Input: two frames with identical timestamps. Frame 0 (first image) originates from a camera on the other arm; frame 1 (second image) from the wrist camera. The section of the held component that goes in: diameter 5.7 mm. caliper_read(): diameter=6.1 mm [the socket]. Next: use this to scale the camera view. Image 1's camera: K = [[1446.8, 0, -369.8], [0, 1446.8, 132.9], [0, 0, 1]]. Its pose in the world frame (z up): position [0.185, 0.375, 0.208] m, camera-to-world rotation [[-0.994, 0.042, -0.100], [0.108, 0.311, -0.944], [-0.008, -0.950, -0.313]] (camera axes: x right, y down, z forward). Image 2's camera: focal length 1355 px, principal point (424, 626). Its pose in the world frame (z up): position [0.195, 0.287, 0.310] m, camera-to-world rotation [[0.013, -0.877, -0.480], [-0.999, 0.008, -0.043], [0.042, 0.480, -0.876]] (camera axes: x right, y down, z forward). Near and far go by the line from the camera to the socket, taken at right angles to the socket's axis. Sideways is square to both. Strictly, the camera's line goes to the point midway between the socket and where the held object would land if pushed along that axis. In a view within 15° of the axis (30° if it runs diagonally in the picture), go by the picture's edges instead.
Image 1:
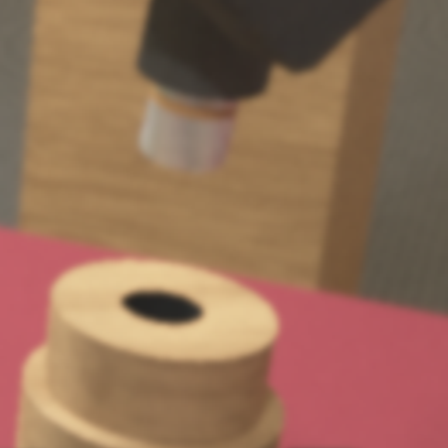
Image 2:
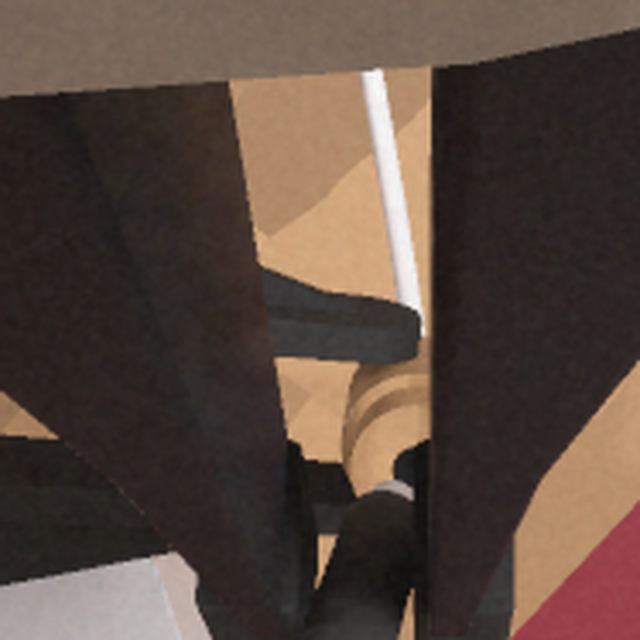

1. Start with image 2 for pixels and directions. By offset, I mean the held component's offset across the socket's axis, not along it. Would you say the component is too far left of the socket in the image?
Yes
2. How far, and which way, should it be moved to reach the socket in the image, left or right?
3 mm right
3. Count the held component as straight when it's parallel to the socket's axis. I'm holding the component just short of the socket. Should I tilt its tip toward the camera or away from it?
Away from the camera.
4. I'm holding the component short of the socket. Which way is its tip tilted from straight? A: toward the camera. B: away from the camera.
A
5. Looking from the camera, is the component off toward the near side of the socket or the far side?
Near side
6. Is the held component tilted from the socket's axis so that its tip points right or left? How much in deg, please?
right, 6.4 deg
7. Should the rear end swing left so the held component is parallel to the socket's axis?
no
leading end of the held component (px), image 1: (182, 153)
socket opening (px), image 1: (162, 306)
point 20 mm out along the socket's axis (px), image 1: (196, 53)
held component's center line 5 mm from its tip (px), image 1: (197, 89)
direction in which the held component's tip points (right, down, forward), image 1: [-0.04, 0.89, 0.45]
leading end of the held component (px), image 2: (392, 502)
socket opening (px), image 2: (417, 470)
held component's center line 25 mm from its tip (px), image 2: (356, 615)
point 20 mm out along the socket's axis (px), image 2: (416, 540)
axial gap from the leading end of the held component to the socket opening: 14 mm
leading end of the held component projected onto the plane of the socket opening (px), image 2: (394, 457)
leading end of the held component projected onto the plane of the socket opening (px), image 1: (158, 325)
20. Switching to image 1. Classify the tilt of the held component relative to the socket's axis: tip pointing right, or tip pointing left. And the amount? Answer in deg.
left, 4.8 deg
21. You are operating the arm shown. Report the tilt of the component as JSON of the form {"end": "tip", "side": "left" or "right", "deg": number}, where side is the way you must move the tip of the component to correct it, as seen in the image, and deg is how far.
{"end": "tip", "side": "right", "deg": 4.8}
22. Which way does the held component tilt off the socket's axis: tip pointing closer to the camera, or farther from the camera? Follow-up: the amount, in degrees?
farther, 4.7 deg
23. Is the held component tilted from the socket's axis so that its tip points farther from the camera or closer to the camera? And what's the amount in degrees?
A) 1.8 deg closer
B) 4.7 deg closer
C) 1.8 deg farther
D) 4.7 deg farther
D
